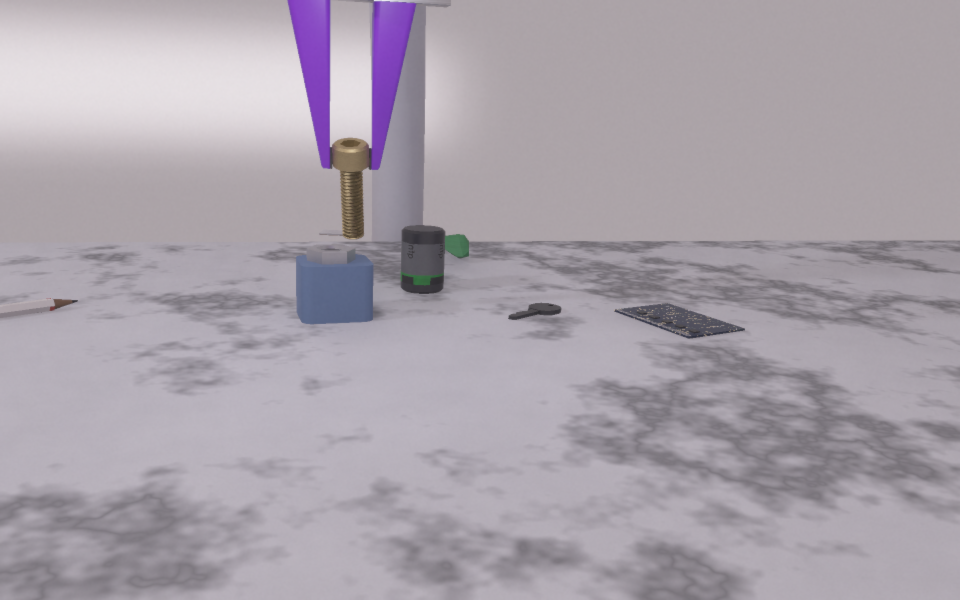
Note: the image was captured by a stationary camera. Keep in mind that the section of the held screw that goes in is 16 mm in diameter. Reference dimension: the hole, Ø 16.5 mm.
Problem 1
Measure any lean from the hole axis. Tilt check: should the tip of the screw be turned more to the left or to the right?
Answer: left
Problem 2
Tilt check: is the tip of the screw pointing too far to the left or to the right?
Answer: right
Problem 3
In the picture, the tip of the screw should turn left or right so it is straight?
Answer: left
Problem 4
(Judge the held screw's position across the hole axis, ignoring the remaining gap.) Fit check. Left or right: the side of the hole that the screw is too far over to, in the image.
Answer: Right
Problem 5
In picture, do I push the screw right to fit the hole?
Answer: No
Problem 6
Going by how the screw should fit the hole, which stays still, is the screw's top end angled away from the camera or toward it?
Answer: The top end is angled 17 degrees toward the camera.
